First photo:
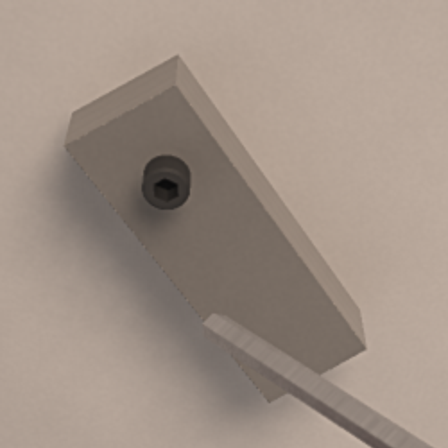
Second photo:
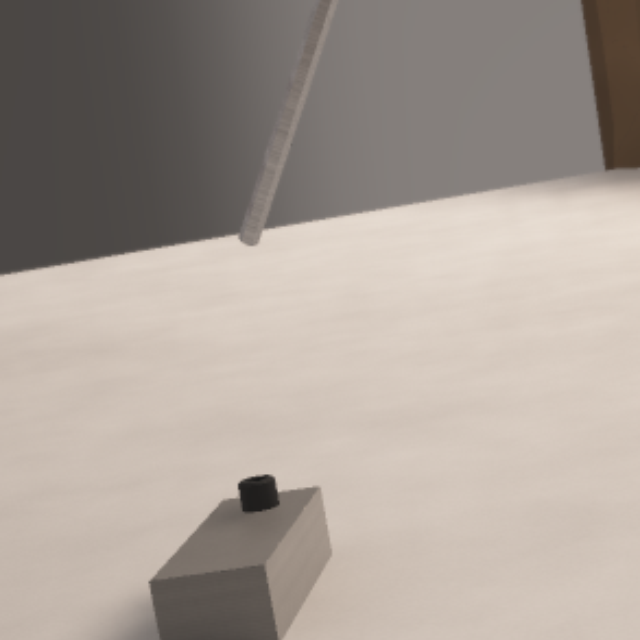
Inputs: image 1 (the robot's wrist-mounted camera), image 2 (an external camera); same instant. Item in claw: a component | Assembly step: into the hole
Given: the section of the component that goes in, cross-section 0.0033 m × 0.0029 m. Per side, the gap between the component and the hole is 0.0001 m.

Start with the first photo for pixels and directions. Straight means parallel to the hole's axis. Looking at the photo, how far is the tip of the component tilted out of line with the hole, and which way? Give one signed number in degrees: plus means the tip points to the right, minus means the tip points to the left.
-33°
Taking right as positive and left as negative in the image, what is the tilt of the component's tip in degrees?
-33°
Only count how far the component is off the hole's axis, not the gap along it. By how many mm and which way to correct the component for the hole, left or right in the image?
6 mm left
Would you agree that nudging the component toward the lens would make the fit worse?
Yes
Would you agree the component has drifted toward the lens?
Yes
